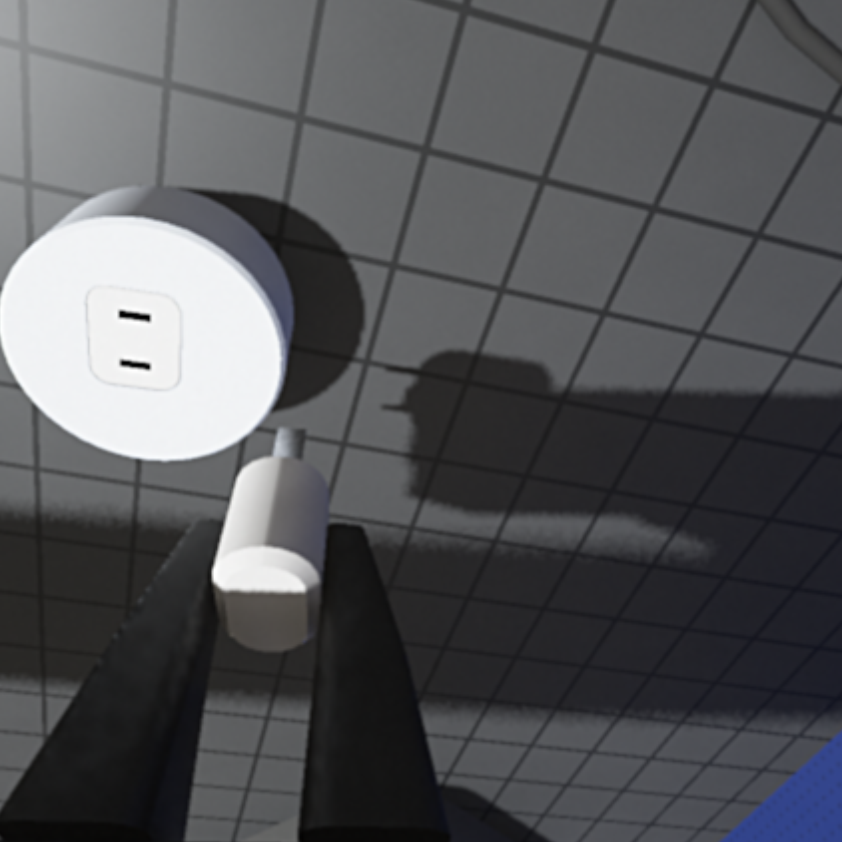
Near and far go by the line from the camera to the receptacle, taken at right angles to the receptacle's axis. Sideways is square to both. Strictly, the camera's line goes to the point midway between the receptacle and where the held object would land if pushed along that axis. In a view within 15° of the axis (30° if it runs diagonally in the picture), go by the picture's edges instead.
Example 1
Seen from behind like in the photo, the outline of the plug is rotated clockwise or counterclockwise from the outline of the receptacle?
counterclockwise
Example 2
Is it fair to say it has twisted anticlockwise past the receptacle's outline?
Yes
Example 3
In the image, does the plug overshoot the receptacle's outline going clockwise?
No.
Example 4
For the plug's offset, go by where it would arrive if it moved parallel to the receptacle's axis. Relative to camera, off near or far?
Far
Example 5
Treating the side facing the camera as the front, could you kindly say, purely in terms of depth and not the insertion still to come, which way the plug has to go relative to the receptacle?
Toward the front
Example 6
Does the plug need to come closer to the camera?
Yes.
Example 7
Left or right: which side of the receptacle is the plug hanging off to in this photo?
right
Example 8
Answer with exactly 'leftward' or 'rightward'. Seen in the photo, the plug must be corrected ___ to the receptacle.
leftward
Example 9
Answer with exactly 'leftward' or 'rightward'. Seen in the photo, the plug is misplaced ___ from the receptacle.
rightward
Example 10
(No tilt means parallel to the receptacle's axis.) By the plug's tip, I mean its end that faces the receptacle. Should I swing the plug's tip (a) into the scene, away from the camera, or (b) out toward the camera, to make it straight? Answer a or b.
a
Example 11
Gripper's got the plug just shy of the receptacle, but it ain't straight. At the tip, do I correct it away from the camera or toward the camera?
Away
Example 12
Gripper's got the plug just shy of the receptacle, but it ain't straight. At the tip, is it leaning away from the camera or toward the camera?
Toward
